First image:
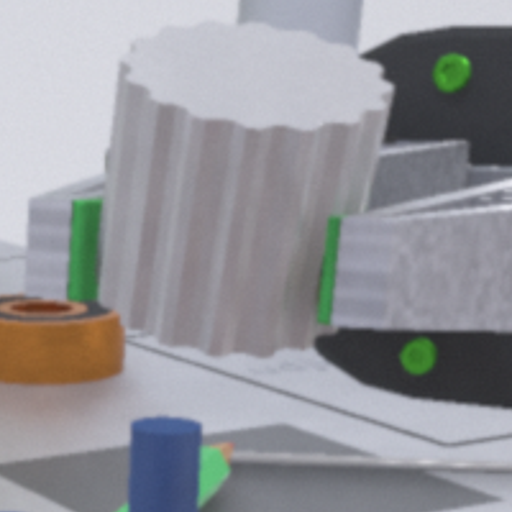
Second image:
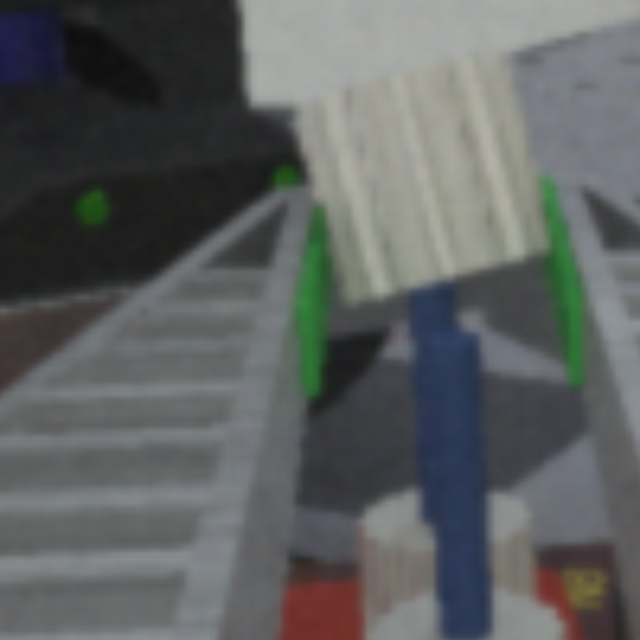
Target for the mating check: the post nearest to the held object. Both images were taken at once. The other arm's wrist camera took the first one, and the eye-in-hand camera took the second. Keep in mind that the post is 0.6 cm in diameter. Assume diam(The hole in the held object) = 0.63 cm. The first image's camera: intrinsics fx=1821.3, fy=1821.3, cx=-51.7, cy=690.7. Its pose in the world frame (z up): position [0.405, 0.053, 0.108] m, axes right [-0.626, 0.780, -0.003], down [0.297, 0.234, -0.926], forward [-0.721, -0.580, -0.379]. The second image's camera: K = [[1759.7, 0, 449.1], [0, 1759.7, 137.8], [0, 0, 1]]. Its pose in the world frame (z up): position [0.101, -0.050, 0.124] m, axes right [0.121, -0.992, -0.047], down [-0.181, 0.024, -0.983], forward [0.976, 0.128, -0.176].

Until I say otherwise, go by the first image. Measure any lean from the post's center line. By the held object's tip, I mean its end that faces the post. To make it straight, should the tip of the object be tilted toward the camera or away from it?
The tip should be tilted 18.1° toward the camera.

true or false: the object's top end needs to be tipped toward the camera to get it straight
false

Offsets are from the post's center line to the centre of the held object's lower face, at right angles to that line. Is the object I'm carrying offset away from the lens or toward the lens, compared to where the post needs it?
It's offset away from the lens.

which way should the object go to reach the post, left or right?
left

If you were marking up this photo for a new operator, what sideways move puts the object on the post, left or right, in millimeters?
Left, 4 mm

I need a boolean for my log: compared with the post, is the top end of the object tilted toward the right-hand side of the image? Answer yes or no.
yes

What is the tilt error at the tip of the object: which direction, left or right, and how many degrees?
Left, 5.8°
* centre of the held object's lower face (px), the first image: [218, 293]
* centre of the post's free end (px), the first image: [166, 425]
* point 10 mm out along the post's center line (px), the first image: [171, 305]
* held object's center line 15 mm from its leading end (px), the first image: [246, 127]
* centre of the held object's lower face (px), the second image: [451, 277]
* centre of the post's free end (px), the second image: [452, 338]
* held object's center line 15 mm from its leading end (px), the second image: [411, 129]
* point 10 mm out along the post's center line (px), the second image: [447, 245]
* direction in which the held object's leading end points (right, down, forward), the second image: [0.26, 0.96, -0.07]
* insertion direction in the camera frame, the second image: [0.05, 0.98, 0.18]
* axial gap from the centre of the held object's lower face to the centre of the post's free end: 9 mm
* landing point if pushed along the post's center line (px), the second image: [456, 368]
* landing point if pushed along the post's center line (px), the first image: [213, 400]

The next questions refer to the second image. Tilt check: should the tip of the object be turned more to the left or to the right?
left

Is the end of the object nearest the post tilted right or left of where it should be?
right
